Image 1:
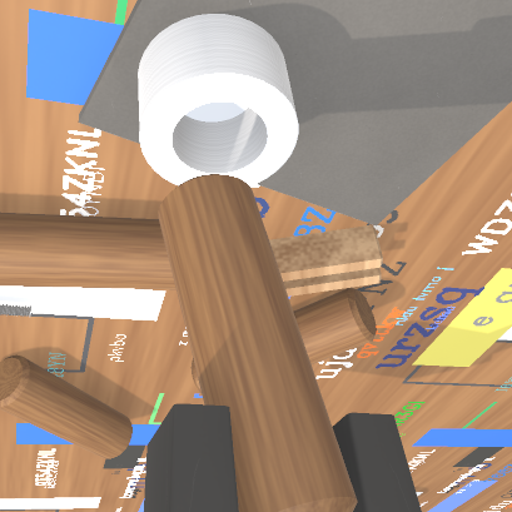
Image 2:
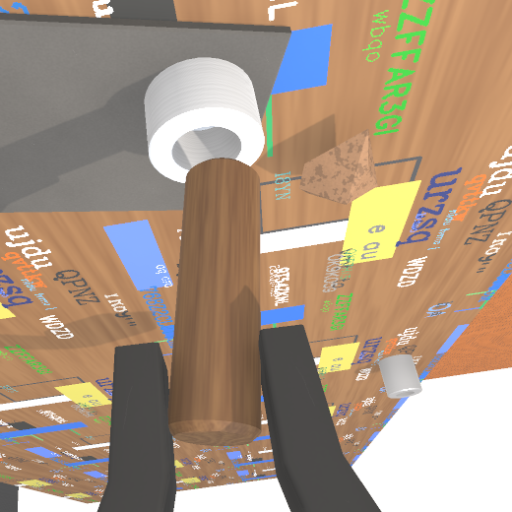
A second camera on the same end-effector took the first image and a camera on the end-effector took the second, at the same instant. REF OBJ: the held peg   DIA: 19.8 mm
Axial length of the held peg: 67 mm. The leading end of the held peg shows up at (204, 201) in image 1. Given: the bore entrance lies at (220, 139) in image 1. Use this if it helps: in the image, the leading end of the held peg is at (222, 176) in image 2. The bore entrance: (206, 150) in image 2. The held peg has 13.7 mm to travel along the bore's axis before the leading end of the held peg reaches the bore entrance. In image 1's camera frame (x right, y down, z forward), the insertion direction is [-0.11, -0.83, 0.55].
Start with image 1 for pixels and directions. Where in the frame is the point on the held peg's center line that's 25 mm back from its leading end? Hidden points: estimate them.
(234, 304)
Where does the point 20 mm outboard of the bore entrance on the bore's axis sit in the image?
(228, 211)
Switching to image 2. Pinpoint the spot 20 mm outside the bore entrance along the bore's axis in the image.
(215, 208)
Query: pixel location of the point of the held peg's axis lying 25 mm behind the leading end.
(219, 259)
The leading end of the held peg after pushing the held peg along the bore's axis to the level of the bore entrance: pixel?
(216, 137)
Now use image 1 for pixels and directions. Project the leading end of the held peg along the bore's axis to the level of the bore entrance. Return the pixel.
(200, 153)
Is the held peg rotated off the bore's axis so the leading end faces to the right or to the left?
Left
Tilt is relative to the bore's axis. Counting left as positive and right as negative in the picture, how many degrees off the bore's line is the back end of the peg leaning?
-8.5°
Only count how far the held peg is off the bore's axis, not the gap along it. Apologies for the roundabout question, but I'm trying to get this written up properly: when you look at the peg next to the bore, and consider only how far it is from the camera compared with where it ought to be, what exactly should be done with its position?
Move it closer to the camera
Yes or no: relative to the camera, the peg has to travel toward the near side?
Yes
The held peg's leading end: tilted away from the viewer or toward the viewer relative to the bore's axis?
Toward
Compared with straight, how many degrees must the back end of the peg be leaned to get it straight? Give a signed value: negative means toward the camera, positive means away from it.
-3.6°
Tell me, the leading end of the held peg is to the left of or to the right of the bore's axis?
Left
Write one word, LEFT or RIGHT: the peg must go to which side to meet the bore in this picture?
RIGHT
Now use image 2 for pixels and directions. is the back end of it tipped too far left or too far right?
left
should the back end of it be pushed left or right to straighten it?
right
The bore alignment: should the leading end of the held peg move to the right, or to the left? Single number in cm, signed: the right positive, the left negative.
-0.32
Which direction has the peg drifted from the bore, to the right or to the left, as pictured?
It has drifted to the right.
